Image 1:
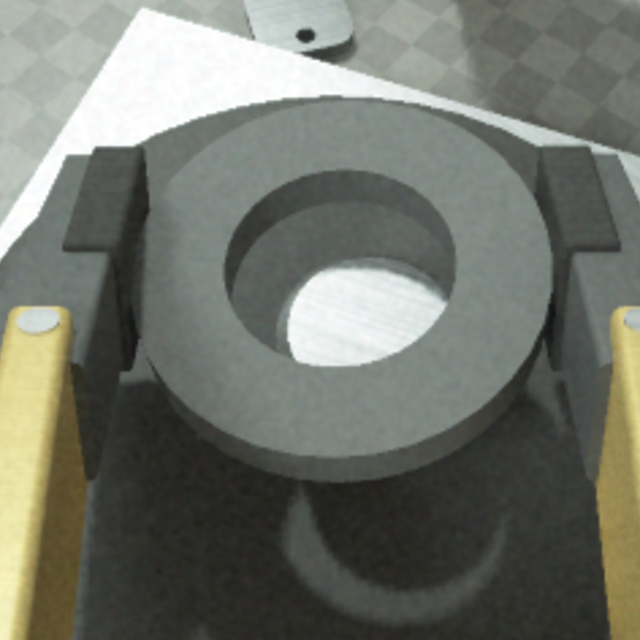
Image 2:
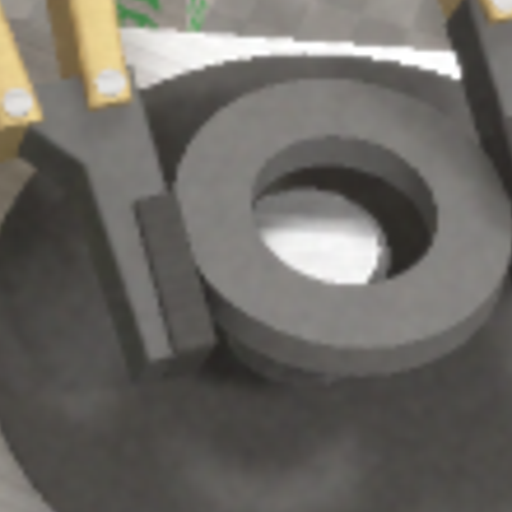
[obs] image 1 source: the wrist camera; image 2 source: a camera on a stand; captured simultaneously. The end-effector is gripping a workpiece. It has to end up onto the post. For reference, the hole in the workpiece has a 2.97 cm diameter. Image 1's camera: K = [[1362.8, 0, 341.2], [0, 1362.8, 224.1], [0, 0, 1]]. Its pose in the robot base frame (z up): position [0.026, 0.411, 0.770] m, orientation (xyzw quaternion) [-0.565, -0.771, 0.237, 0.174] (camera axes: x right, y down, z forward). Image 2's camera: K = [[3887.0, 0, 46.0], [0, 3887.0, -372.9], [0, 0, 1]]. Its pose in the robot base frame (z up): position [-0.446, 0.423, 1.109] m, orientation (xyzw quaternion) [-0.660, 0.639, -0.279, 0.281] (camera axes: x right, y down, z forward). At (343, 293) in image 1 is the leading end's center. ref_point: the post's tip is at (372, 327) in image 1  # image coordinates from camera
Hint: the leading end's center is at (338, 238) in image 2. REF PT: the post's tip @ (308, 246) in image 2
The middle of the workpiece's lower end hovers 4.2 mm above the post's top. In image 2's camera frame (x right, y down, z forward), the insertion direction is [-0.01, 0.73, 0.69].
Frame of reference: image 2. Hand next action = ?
Tilt the workpiece's tail end 3.7 degrees left, pivoting on its leading end. Move the workpiece 4.6 mm left. Then slide it straight on.
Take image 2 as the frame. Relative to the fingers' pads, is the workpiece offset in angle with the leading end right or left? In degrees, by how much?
3.9 degrees left
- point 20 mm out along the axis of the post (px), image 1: (375, 245)
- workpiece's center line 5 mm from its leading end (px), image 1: (341, 273)
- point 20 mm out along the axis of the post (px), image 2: (315, 166)
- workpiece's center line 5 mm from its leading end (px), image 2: (342, 218)
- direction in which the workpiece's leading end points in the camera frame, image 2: [-0.08, 0.73, 0.67]
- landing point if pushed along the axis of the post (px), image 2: (336, 254)
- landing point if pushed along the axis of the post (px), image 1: (343, 309)
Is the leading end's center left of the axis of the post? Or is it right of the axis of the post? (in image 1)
left
